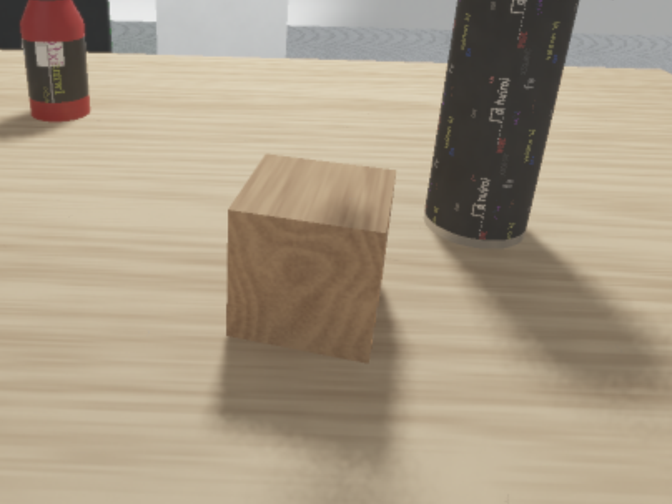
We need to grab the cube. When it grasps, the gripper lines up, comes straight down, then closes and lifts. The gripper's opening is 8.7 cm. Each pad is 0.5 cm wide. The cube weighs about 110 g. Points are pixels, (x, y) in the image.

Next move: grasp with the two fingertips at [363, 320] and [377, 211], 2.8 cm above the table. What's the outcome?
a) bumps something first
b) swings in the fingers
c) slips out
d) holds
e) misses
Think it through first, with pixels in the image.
Way in: clear.
The fingers overlap it by 2.9 cm from their tips.
Width at the pads: 5.7 cm
Once gripped, the pads press on it head-on.
Weight: about 110 g
Center of mass: [313, 251], 2.4 cm horizontally from the middle of where it's gripped
The pads can hold that.
Answer: d
